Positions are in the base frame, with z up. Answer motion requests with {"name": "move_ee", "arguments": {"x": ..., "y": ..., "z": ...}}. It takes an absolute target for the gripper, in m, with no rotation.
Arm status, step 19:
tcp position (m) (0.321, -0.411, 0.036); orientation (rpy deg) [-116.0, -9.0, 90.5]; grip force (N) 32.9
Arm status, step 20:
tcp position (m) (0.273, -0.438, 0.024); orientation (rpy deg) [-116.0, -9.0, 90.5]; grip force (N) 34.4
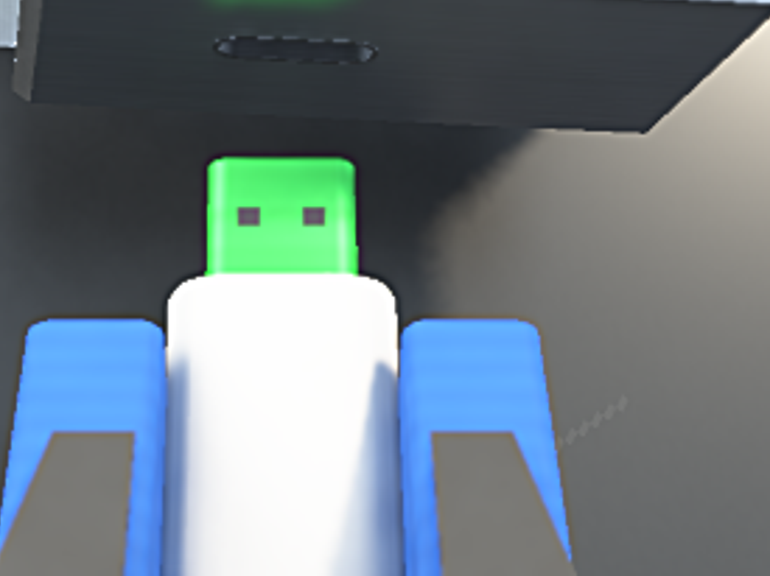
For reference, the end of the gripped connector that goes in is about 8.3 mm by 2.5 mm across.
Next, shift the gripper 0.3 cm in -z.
{"name": "move_ee", "arguments": {"x": 0.273, "y": -0.438, "z": 0.021}}
